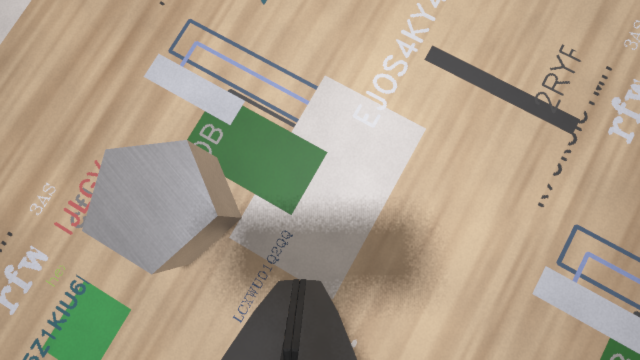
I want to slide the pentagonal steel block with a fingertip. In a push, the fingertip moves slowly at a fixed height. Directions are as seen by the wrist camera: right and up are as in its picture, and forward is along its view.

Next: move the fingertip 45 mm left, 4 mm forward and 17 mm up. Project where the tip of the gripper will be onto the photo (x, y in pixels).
(162, 231)

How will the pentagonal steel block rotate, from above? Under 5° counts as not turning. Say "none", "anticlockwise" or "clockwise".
clockwise
